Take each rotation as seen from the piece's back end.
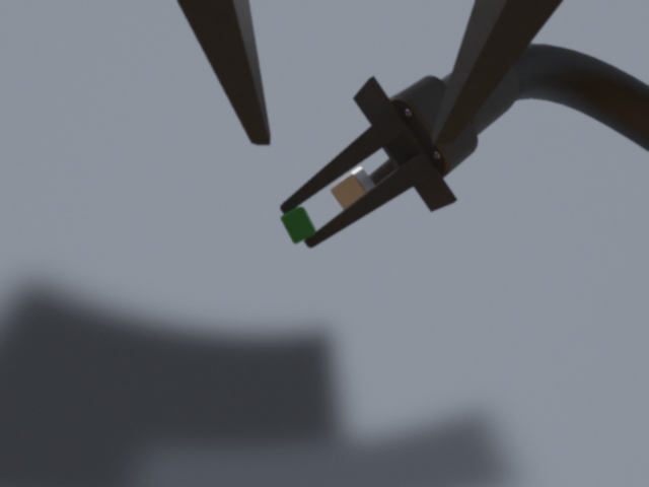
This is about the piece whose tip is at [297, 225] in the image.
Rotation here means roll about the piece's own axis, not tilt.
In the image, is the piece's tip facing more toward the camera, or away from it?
toward

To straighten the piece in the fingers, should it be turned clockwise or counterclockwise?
clockwise
